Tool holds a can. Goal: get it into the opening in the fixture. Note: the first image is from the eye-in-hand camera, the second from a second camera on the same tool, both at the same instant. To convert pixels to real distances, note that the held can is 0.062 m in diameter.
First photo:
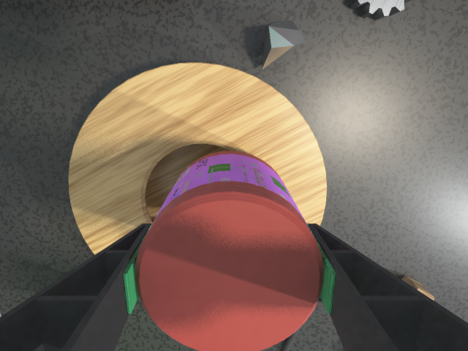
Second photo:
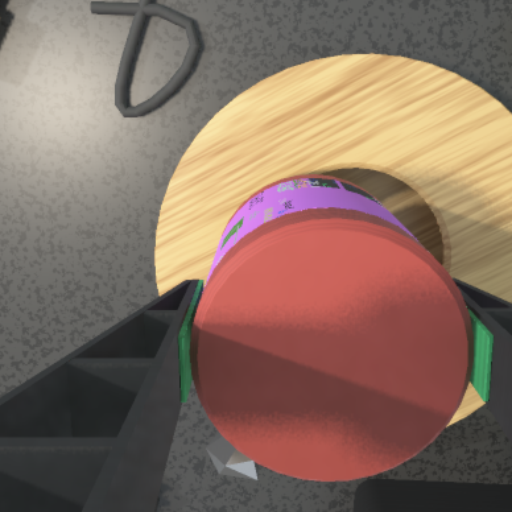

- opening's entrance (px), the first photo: (202, 201)
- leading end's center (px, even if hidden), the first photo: (229, 207)
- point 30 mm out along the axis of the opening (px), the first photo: (196, 226)
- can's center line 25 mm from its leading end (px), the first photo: (229, 229)
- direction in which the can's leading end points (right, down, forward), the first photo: [0.00, -0.27, 0.96]
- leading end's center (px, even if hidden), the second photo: (310, 265)
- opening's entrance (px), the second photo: (351, 260)
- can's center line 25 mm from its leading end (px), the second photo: (316, 294)
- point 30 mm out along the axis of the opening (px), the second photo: (367, 293)
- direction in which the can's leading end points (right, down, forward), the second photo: [0.02, -0.18, 0.98]
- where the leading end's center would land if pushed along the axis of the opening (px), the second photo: (308, 259)
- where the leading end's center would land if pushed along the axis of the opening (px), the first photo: (229, 202)
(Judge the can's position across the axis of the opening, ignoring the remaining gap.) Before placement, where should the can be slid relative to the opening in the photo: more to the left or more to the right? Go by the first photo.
It should be slid more to the left.
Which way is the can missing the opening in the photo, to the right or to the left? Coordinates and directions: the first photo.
It's missing it to the right.
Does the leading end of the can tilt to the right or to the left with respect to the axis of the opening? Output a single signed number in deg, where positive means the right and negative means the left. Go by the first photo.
0.0
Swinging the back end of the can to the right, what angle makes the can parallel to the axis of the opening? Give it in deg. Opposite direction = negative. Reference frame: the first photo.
0.0
